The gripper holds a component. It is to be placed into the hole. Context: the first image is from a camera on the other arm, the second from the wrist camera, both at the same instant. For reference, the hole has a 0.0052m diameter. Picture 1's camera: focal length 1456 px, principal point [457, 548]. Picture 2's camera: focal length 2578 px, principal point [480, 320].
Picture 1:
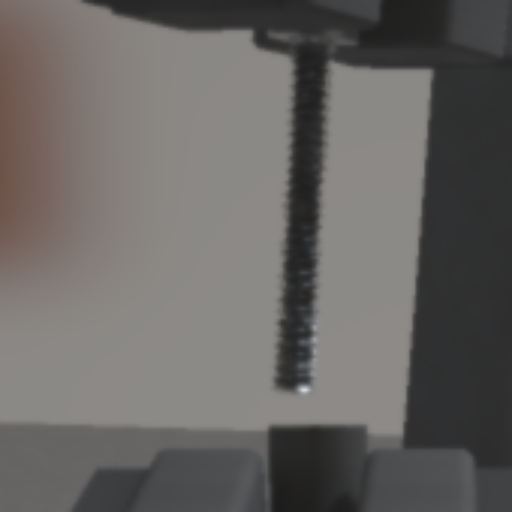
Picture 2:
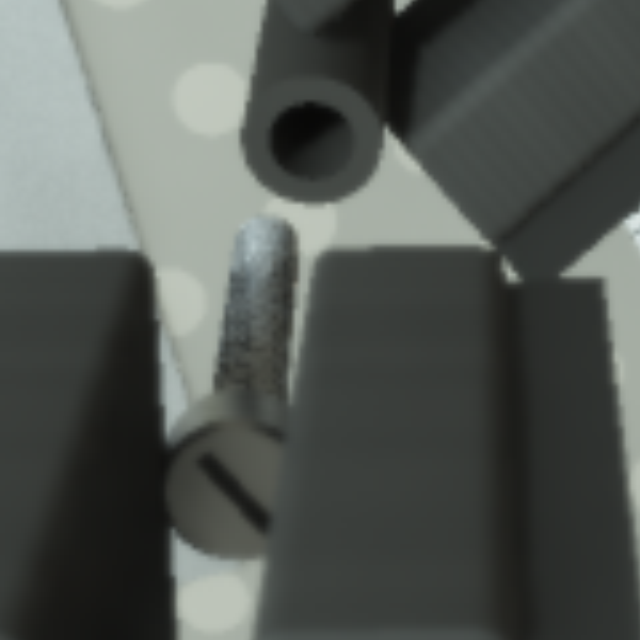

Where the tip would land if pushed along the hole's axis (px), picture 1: [293, 423]
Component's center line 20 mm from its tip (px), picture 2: [251, 378]
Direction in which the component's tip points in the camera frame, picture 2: [-0.03, -0.38, 0.92]
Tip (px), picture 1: [293, 391]
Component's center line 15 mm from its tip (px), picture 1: [302, 219]
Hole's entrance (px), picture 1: [317, 425]
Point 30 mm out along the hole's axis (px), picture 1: [313, 65]
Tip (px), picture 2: [267, 244]
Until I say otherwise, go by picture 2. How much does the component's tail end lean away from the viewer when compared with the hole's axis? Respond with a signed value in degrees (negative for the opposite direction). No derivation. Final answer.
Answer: -8
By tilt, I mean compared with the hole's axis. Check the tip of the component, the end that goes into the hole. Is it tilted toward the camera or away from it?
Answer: Away from it
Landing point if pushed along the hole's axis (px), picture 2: [271, 222]
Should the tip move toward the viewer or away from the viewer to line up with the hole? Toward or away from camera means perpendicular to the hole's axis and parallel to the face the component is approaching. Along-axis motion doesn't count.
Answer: Toward
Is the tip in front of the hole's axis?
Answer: No
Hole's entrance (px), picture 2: [311, 141]
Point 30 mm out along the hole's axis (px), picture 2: [274, 406]
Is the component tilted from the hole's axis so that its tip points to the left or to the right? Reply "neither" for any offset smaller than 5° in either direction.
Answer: neither
